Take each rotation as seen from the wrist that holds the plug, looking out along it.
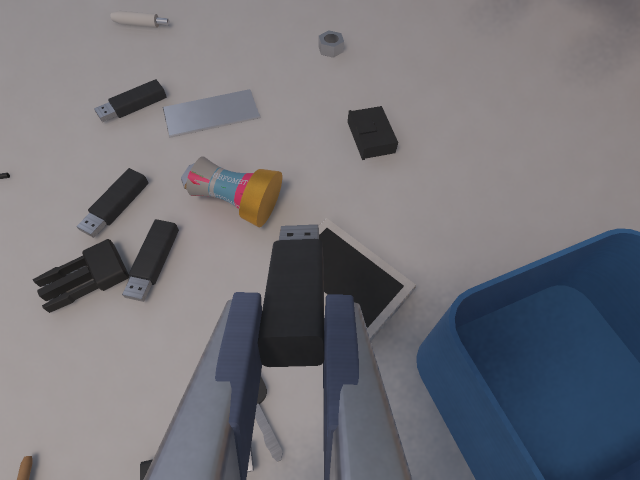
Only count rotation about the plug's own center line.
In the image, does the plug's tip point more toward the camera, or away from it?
away
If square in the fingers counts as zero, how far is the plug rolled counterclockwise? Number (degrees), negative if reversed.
5
